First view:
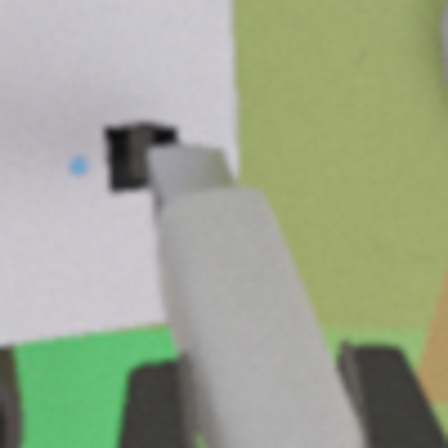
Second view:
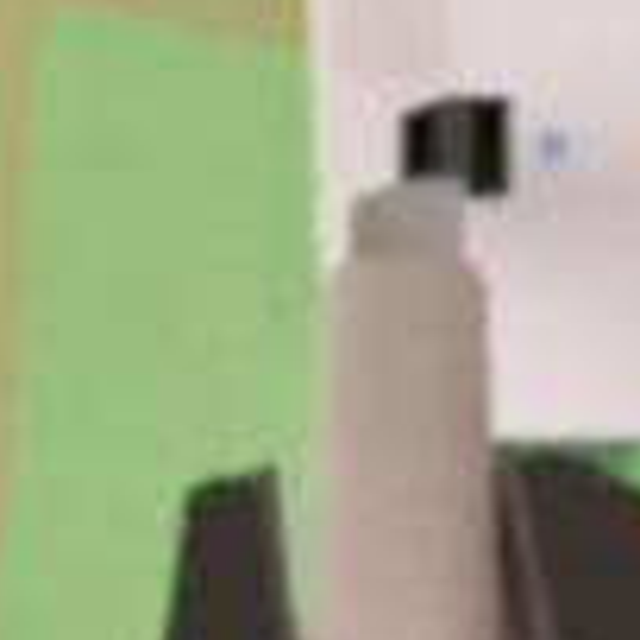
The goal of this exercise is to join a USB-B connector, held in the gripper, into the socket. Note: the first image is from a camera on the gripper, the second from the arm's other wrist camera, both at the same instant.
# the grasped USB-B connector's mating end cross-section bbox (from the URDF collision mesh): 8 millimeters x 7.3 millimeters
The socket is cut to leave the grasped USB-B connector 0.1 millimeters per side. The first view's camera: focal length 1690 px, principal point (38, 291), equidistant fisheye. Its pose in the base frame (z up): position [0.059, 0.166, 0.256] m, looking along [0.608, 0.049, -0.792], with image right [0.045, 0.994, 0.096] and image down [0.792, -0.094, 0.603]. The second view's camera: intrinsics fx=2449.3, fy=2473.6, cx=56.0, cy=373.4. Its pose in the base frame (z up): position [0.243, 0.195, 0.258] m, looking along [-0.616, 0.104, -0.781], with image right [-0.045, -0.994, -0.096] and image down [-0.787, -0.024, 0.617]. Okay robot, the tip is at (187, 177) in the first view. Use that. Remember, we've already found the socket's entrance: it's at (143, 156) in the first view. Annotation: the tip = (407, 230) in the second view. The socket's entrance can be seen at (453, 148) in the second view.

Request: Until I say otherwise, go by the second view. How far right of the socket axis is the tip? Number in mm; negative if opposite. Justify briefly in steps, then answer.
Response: Tip at (407, 230), socket at (453, 148)
Gap along the axis ≈ 7.1 mm
Pushed straight in, it lands at (405, 170)
Its miss has a component of 49.2 px left
Scale that way ≈ 14.82 px/mm
Offset = 49.2 / 14.82 = 3.3 mm
Final answer: -3.3
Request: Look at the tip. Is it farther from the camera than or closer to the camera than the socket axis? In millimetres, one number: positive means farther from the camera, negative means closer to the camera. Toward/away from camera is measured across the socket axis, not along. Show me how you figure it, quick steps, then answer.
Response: The second view: tip at (407, 230), socket at (453, 148)
The first view: tip at (187, 177), socket at (143, 156)
Let g be the gap along the axis, d the offset away from the second view's camera, and s the offset to the right in the second view
s ≈ -3.3 mm
In the second view it looks 5.2 mm out along the axis: 0.54 g + 0.84 d + 0.02 s = 5.2
In the first view it looks 3.0 mm out along the axis: 0.56 g - 0.82 d - 0.11 s = 3.0
Solving: g = 7.2 mm, d = 1.7 mm
Final answer: 1.7
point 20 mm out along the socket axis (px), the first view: (176, 276)
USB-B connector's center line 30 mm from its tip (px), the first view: (257, 377)
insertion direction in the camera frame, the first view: [-0.10, -0.60, 0.79]
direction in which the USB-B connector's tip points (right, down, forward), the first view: [-0.12, -0.60, 0.79]
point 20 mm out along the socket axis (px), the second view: (463, 327)
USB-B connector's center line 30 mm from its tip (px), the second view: (401, 535)
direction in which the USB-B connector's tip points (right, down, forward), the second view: [0.12, -0.62, 0.78]
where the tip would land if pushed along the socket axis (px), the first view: (175, 138)
